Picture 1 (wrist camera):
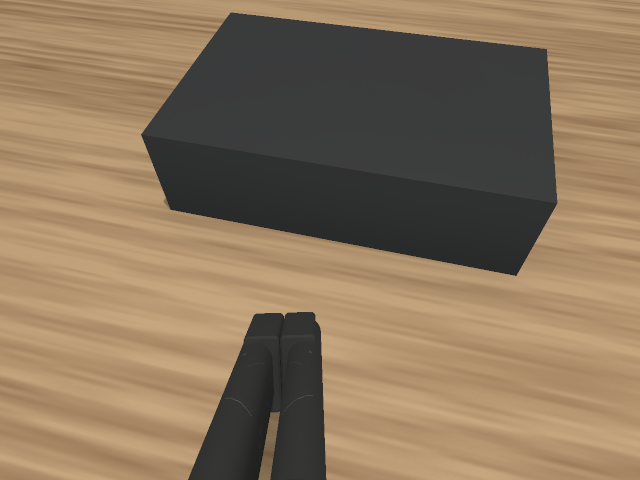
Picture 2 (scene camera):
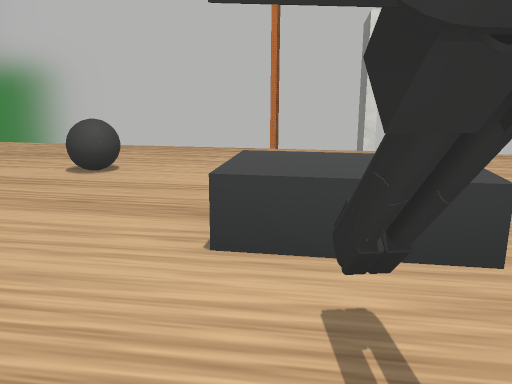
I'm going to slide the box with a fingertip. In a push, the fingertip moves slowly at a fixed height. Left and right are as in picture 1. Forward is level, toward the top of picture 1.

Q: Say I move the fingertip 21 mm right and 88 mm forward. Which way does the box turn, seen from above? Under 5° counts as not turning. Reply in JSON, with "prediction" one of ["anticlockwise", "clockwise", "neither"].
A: {"prediction": "neither"}

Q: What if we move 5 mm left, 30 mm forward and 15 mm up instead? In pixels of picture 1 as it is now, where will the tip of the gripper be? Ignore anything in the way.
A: [269, 232]
